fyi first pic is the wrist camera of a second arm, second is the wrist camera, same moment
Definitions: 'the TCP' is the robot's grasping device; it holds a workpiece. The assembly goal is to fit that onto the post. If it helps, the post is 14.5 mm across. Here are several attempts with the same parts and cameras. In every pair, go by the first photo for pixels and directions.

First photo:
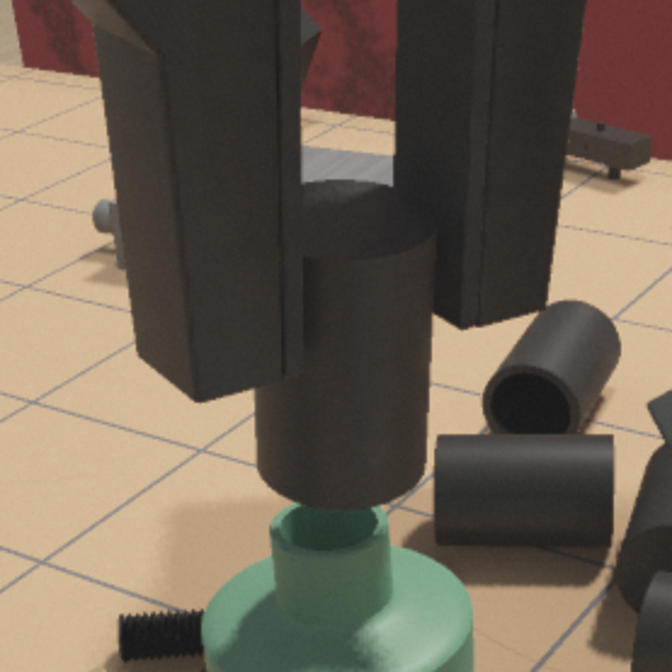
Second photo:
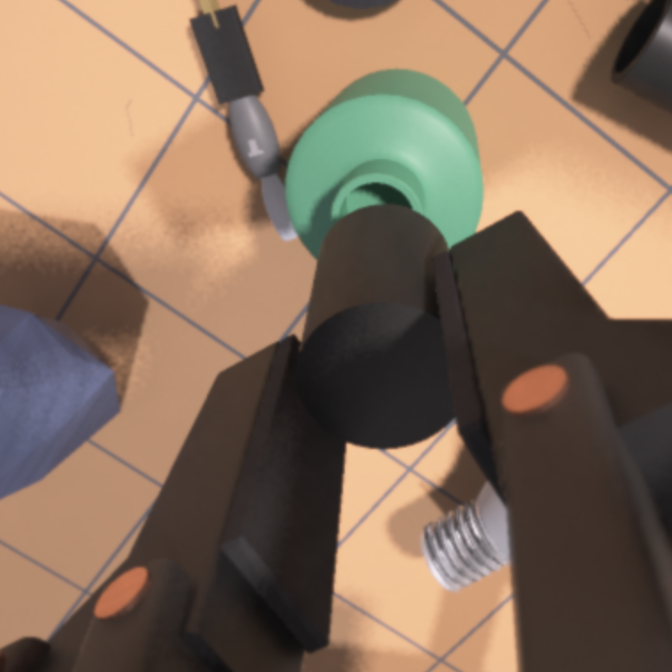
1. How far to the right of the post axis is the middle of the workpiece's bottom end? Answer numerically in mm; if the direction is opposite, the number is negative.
2
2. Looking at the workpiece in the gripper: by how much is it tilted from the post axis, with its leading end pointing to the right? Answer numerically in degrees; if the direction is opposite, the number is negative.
-4
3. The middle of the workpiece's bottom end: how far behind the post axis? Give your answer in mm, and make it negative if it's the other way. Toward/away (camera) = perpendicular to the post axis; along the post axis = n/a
-4
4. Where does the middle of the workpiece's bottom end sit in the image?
(341, 463)
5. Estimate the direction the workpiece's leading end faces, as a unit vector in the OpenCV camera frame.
[-0.03, 0.79, 0.61]

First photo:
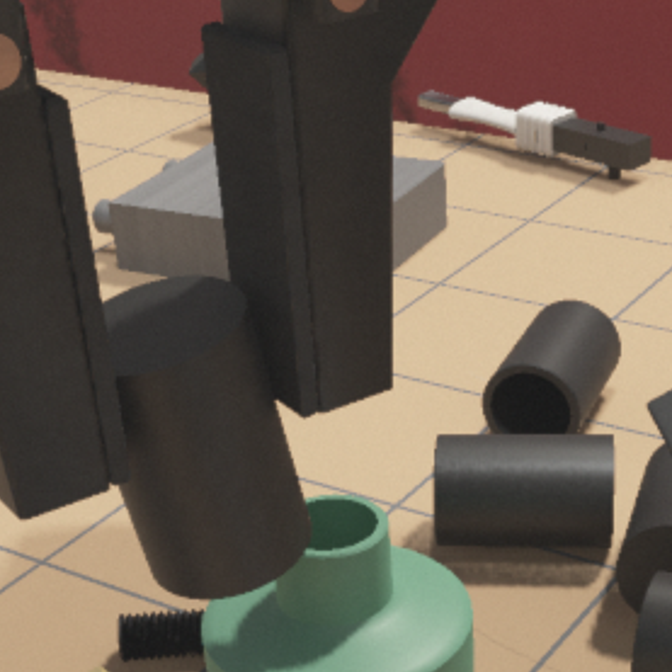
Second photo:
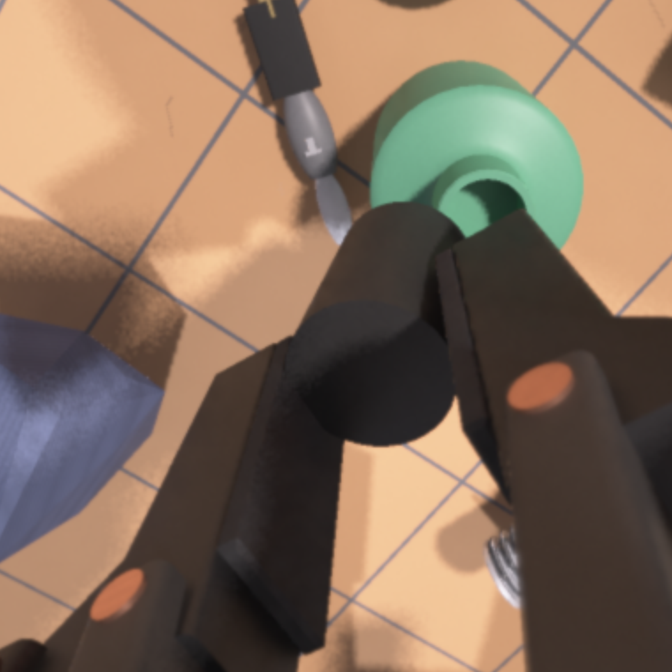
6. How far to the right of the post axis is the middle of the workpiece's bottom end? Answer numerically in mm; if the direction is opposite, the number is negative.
-12
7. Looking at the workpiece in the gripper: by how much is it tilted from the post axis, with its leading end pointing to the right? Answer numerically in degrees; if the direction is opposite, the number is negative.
9
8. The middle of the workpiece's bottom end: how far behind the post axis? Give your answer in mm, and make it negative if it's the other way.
-6
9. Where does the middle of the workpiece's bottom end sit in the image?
(231, 546)
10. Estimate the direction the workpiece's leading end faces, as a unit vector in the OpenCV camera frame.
[0.20, 0.76, 0.62]

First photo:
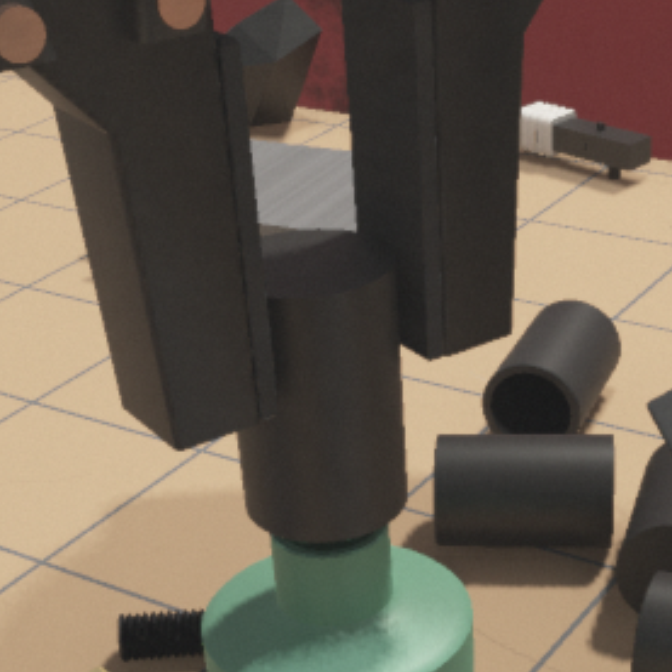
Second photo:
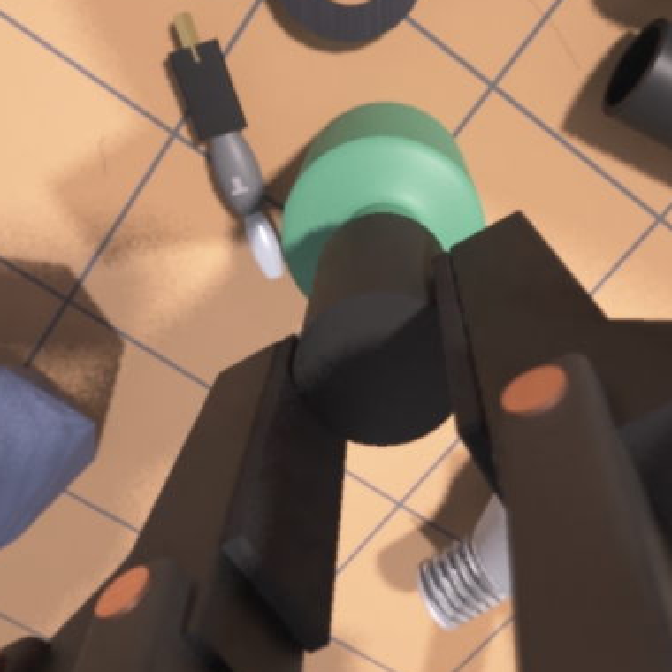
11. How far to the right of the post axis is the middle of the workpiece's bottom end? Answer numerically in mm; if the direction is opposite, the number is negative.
0
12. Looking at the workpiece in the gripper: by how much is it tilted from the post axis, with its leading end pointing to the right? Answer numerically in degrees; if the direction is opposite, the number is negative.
0
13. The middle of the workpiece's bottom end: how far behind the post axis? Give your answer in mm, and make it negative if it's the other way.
0
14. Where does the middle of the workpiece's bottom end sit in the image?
(326, 500)
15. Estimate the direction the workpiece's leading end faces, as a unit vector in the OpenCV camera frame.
[0.05, 0.83, 0.56]
